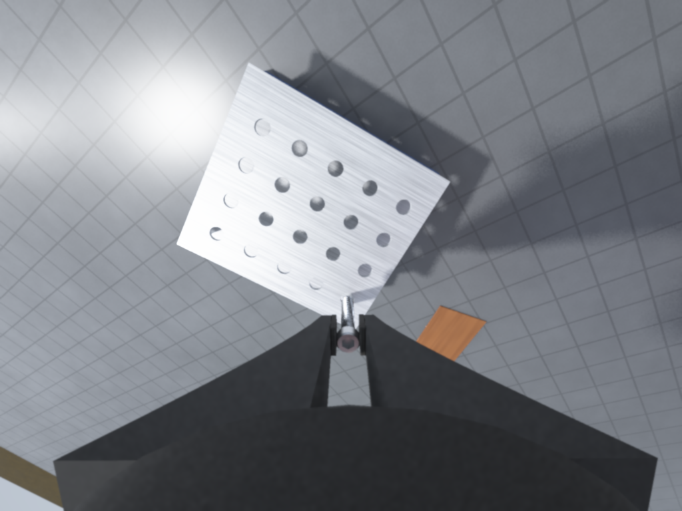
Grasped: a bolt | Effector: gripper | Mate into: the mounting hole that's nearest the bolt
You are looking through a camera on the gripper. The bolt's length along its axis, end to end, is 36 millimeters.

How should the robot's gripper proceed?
It's lined up and straight, so push it straight in.

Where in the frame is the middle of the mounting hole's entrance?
[347, 299]

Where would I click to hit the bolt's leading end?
[347, 300]

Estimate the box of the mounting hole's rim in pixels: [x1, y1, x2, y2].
[340, 292, 354, 305]

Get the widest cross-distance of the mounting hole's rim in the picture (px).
14

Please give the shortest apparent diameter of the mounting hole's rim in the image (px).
13

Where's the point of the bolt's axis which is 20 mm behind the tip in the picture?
[347, 321]

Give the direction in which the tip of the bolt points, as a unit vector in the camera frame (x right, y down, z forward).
[0.01, -0.31, 0.95]

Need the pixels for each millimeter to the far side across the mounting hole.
1.8

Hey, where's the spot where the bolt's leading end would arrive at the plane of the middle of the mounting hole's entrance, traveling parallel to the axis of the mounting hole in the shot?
[347, 299]
